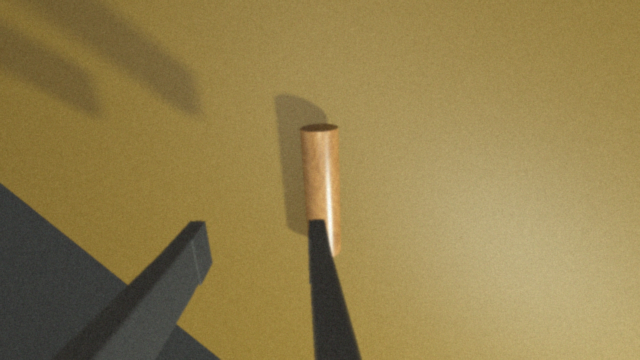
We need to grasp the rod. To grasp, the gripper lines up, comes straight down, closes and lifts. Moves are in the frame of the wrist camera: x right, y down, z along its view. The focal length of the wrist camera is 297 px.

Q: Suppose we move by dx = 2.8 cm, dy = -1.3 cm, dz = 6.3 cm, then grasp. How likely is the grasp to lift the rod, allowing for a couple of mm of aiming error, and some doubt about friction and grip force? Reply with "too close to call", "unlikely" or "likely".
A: likely

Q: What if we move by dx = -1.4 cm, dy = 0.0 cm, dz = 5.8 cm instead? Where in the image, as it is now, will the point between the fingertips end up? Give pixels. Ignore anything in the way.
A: [256, 222]

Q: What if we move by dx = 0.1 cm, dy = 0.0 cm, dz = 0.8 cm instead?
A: [264, 238]

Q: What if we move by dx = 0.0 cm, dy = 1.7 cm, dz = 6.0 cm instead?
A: [278, 248]

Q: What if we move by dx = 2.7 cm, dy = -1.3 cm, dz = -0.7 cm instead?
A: [319, 213]

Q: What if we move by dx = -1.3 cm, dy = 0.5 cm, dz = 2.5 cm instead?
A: [243, 240]

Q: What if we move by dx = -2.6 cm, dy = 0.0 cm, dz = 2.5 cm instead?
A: [220, 231]

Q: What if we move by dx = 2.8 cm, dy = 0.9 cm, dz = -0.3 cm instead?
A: [322, 263]

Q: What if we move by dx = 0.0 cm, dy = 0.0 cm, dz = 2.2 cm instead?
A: [268, 232]
